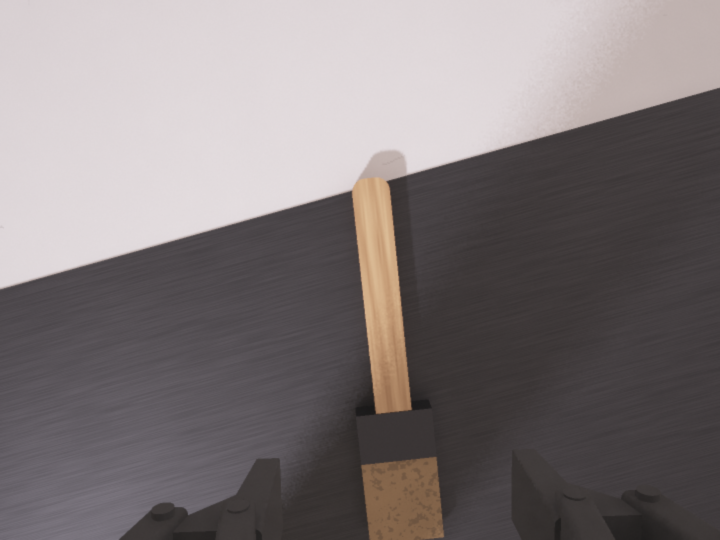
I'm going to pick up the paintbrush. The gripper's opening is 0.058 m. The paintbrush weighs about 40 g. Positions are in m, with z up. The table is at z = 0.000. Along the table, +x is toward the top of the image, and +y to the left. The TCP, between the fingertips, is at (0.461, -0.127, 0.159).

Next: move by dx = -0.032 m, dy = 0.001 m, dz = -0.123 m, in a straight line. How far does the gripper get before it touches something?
All the way
